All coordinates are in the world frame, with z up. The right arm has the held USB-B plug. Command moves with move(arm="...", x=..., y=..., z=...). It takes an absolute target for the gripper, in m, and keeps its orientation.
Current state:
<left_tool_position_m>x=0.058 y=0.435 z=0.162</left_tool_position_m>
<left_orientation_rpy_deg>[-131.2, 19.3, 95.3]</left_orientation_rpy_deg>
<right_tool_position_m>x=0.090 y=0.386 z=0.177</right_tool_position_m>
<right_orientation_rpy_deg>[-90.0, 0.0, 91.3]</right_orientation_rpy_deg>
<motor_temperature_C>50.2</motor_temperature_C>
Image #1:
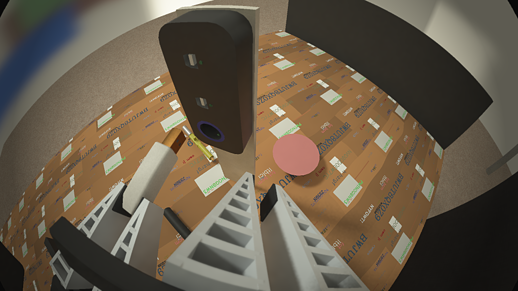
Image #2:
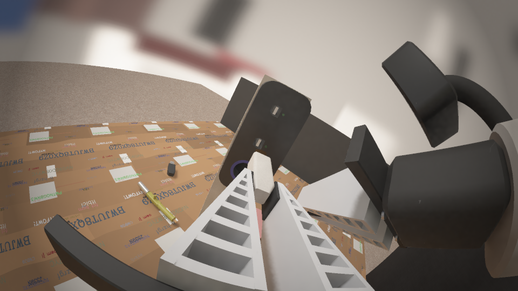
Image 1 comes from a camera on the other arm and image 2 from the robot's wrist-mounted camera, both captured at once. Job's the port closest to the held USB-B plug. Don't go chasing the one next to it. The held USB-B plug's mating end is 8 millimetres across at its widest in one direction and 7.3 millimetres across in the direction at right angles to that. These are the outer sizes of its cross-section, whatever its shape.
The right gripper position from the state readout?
x=0.090 y=0.386 z=0.177
